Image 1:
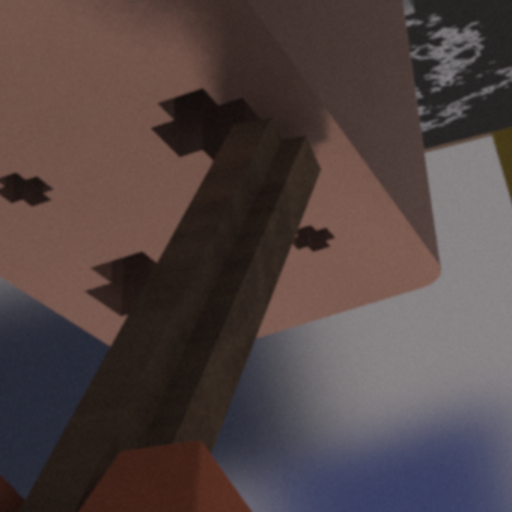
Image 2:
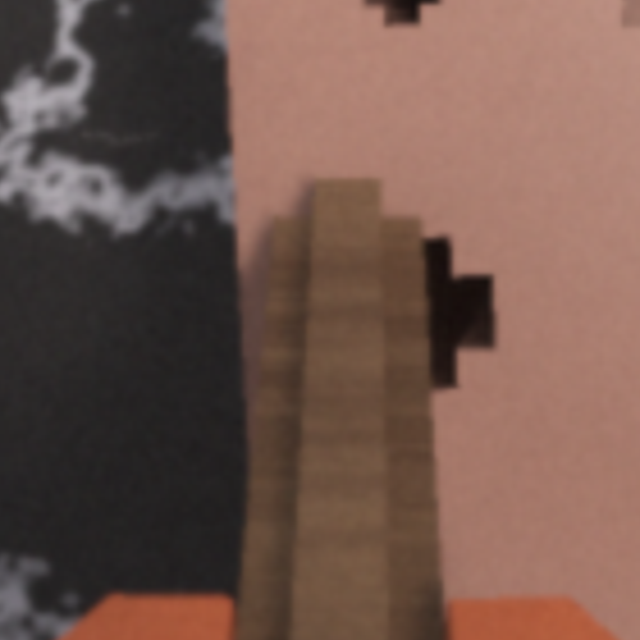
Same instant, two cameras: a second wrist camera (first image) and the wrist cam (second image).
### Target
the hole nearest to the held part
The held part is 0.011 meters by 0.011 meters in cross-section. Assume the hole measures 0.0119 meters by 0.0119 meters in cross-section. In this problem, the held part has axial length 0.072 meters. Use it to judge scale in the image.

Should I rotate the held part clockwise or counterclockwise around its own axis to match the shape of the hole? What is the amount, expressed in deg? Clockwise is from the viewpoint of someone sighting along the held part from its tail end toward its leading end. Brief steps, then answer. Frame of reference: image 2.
Across its leading end, its midline runs from [275, 245] to [421, 245]
Matched to the hole, that would run from [275, 249] to [421, 240]
So it's rolled about 4° clockwise
So: 4° counterclockwise
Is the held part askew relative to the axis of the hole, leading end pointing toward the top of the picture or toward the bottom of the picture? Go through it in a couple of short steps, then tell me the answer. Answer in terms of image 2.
Leading end at [348, 245]
30 mm back along its center line: [344, 449]
If it were straight, that would be at [283, 291]
The difference has a component of 161.6 px toward the bottom of the picture
At about 15.67 px/mm, that's 161.6 / 15.67 = 10.3 mm
Its tail end leans asin(10.3 / 30) = 20° that way, so its leading end points toward the top of the picture
So: Up
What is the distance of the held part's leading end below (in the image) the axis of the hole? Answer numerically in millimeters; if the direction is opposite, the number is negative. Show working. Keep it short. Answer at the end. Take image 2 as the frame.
Leading end at [348, 245], hole at [417, 314]
Gap along the axis ≈ 2.3 mm
Pushed straight in, it lands at [352, 242]
Its miss has a component of 71.1 px toward the top of the picture
Scale that way ≈ 12.87 px/mm
Offset = 71.1 / 12.87 = 5.5 mm
So: -5.5
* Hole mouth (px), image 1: [210, 128]
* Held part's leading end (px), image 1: [271, 160]
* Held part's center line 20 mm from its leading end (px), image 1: [225, 258]
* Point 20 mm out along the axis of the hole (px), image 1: [209, 263]
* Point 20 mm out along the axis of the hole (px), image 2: [386, 351]
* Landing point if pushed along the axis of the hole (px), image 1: [271, 145]
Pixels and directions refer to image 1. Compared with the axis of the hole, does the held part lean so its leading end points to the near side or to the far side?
Far side
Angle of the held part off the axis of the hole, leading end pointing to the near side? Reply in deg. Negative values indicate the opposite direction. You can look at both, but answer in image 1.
-15
